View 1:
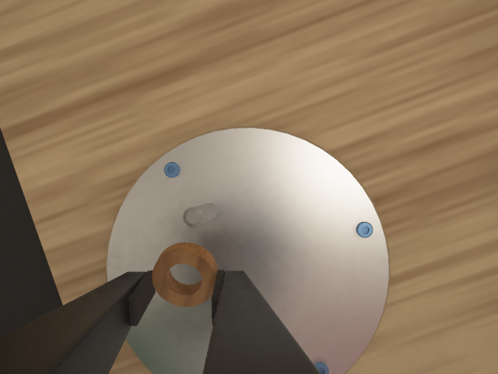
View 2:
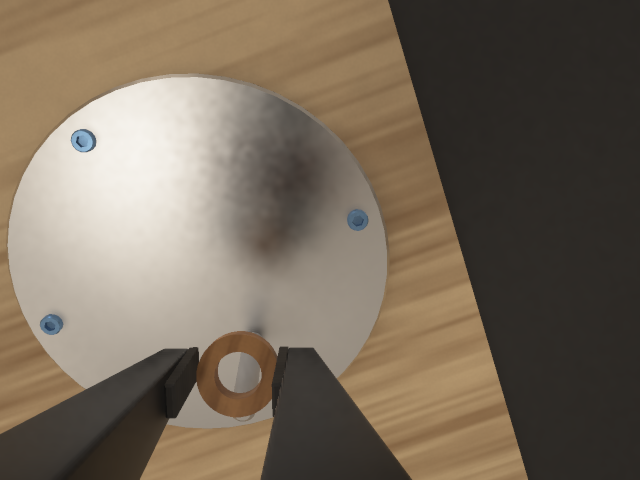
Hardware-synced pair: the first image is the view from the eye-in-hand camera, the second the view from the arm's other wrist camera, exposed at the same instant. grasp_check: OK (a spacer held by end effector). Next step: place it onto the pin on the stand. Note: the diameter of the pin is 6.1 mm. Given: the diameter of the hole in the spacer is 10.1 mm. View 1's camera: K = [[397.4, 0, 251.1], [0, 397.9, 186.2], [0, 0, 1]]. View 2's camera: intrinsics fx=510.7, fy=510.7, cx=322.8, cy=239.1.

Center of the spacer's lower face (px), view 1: (187, 269)
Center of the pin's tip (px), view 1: (192, 217)
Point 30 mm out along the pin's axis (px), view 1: (166, 227)
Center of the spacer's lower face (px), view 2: (240, 370)
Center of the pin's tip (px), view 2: (242, 414)
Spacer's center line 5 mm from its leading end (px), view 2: (238, 375)
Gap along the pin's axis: 0.0041 m
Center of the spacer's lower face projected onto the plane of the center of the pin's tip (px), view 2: (242, 360)
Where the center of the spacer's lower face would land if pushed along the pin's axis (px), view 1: (190, 266)
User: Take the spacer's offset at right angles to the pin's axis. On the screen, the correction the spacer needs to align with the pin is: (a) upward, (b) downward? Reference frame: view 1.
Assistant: (a) upward
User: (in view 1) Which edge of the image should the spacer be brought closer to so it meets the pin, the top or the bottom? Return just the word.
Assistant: top
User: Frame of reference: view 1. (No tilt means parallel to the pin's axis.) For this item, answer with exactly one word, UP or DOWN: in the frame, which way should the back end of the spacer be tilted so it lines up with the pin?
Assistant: UP
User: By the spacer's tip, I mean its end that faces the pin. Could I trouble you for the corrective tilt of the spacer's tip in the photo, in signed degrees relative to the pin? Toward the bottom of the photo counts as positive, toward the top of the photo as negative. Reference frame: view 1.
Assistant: +20°
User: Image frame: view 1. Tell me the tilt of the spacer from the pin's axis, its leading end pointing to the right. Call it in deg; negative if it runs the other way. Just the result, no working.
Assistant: 0
